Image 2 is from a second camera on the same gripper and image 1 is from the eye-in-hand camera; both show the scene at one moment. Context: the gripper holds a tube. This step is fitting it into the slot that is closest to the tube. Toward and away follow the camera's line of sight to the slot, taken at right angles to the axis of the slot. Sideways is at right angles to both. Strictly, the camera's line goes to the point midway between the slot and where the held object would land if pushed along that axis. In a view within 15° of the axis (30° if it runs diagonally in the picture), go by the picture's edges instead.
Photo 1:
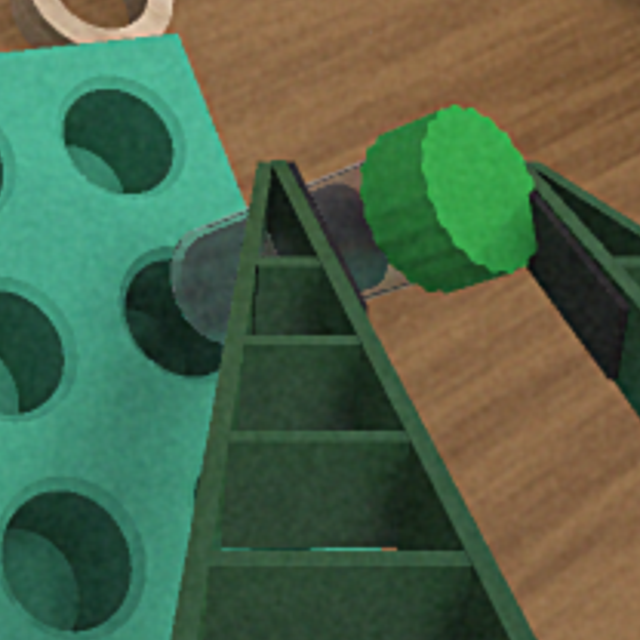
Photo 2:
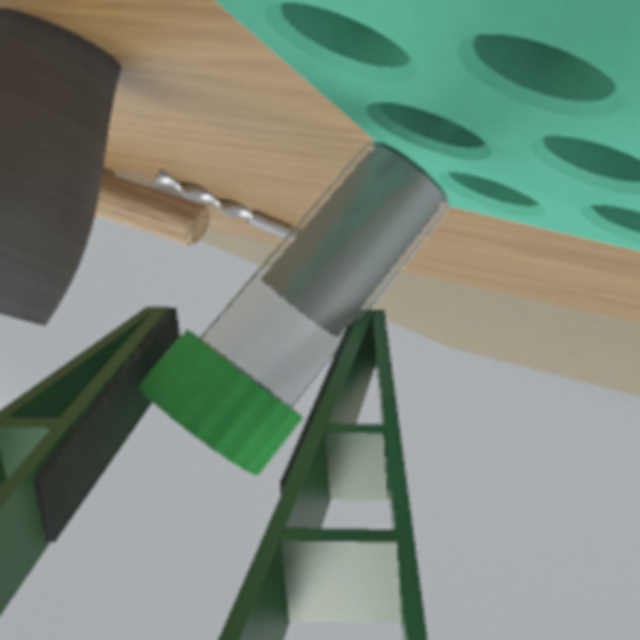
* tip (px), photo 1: (211, 286)
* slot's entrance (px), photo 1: (187, 313)
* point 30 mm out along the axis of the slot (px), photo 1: (291, 219)
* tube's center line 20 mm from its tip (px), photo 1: (323, 246)
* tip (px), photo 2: (410, 172)
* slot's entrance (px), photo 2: (429, 132)
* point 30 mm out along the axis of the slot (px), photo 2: (353, 329)
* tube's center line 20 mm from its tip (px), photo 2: (320, 282)
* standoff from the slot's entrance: 6.3 mm
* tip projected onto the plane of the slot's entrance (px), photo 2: (425, 133)
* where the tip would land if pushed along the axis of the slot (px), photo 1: (191, 304)
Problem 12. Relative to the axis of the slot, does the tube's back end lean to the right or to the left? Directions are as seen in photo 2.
left
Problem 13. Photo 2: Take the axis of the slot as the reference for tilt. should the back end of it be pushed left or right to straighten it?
right
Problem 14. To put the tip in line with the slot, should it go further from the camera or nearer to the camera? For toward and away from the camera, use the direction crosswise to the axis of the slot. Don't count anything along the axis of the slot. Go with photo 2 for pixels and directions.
nearer
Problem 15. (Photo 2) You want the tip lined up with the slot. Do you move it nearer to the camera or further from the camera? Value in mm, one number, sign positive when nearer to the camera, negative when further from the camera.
1.4
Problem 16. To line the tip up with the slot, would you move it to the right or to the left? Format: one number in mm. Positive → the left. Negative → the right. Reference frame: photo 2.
-0.4
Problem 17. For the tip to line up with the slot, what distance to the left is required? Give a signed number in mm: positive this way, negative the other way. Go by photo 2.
-0.4
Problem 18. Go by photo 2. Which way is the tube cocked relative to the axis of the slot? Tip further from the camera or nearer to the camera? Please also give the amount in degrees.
1° further
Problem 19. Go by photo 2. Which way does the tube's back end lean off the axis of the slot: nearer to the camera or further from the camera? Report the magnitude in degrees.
1° nearer
